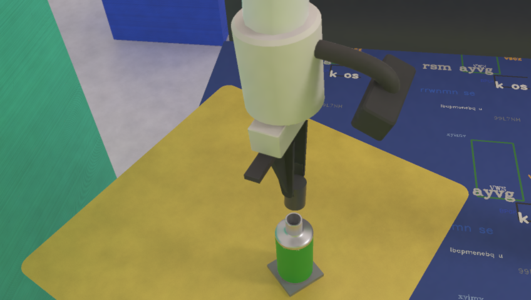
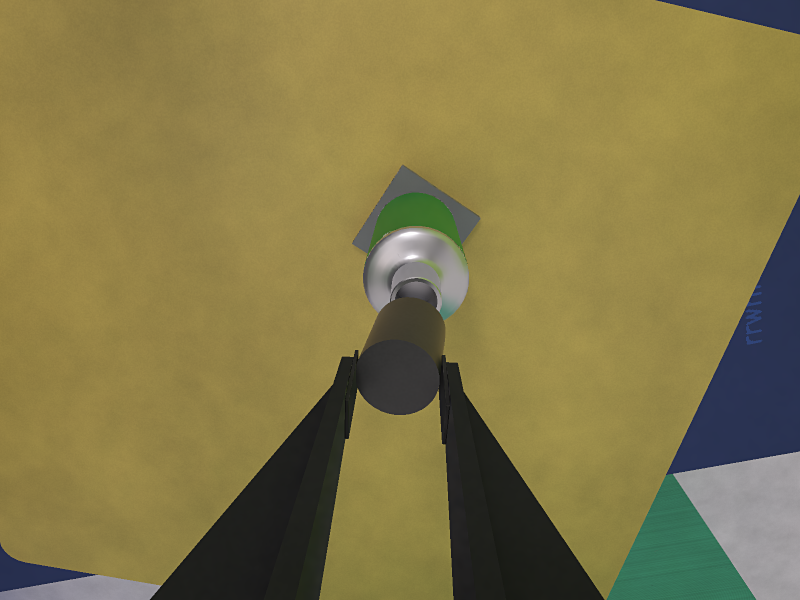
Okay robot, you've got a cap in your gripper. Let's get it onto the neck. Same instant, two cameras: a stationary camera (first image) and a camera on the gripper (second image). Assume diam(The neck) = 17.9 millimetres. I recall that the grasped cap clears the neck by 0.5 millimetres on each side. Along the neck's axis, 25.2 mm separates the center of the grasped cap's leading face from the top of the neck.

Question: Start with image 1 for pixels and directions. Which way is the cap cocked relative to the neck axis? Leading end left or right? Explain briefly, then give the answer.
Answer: Leading end at (294, 203)
20 mm back along its center line: (295, 188)
If it were straight, that would be at (294, 190)
The difference has a component of 0.9 px right
At about 1.03 px/mm, that's 0.9 / 1.03 = 0.9 mm
Its back end leans asin(0.9 / 20) = 3° that way, so its leading end points left
Answer: left

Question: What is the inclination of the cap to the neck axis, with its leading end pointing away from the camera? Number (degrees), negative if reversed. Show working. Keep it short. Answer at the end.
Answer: If it were straight, the cap would be seen about 38° from end-on
It's seen about 43° from end-on
Its back end leans 43 - 38 = 5° farther from the camera, so its leading end points closer to the camera
Answer: -5

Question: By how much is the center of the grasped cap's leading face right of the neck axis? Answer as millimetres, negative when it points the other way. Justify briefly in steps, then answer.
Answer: Leading end at (294, 203), neck at (293, 219)
Gap along the axis ≈ 25.2 mm
Pushed straight on, it lands at (295, 218)
Its miss has a component of 1.5 px right
Scale that way ≈ 0.98 px/mm
Offset = 1.5 / 0.98 = 1.5 mm
Answer: 1.5

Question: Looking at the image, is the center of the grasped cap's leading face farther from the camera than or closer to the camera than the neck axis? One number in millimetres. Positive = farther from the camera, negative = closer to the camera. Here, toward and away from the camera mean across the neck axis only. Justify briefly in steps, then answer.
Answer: Image 1: leading end at (294, 203), neck at (293, 219)
Image 2: leading end at (410, 330), neck at (416, 301)
Let g be the gap along the axis, d the offset away from image 1's camera, and s the offset to the right in image 1
s ≈ 1.5 mm
In image 1 it looks 16.0 mm out along the axis: 0.59 g + 0.81 d = 16.0
In image 2 it looks -1.9 mm across the axis (right is positive): -0.93 d - 0.37 s = -1.9
Solving: g = 25.1 mm, d = 1.4 mm
Answer: 1.4
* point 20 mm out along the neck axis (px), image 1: (293, 207)
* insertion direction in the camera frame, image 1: [0.05, 0.69, 0.72]
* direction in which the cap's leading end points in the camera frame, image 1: [0.01, 0.75, 0.66]
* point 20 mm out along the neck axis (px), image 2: (416, 325)
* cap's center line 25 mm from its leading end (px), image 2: (399, 370)
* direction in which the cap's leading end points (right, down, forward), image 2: [0.13, -0.36, 0.92]
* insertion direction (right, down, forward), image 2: [0.02, -0.36, 0.93]
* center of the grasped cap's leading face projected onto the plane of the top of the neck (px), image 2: (410, 299)

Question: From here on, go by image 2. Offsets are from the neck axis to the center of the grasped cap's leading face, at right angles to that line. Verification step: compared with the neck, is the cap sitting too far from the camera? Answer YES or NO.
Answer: NO

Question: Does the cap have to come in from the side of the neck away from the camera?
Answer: No
